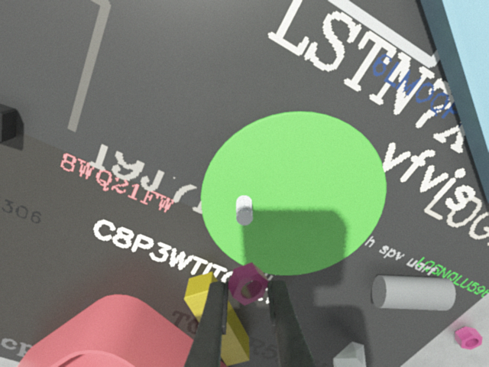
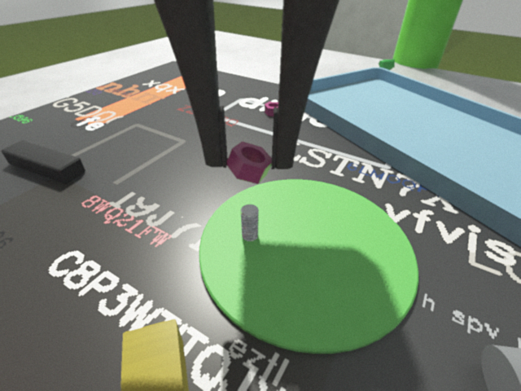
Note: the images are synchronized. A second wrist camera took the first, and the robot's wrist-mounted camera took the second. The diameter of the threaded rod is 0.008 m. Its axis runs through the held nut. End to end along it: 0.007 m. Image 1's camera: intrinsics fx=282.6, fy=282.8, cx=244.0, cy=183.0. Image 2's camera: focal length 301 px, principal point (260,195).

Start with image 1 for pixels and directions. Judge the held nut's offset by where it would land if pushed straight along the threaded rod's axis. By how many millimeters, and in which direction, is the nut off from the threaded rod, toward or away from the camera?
9.8 mm away from the camera
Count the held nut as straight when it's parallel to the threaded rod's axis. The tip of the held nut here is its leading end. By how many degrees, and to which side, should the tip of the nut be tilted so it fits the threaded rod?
21° to the right
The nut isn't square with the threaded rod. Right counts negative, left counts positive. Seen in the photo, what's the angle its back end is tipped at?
-21°
